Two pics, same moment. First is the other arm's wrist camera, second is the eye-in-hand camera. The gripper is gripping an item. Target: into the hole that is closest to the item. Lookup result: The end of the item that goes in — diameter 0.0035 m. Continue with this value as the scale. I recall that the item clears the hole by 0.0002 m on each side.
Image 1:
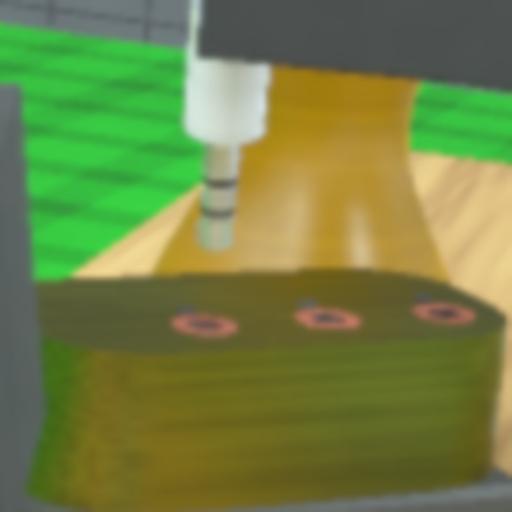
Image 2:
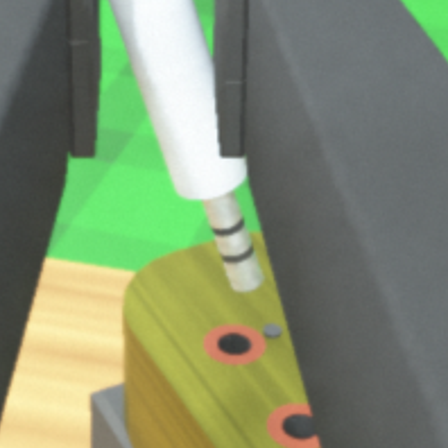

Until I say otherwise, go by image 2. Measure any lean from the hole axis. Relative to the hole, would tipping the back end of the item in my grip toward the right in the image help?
Yes
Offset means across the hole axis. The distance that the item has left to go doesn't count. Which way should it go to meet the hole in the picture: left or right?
Left
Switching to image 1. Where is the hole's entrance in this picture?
(205, 325)
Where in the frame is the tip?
(214, 245)
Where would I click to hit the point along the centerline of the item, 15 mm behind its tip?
(224, 117)
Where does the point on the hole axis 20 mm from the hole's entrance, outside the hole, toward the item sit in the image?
(220, 135)
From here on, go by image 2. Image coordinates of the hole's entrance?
(234, 344)
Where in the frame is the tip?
(248, 284)
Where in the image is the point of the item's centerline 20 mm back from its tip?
(194, 127)
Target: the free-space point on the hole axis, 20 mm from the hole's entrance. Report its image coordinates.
(239, 188)
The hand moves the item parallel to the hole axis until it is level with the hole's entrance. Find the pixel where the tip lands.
(246, 346)
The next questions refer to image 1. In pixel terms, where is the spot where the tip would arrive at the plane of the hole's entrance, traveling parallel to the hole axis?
(208, 322)
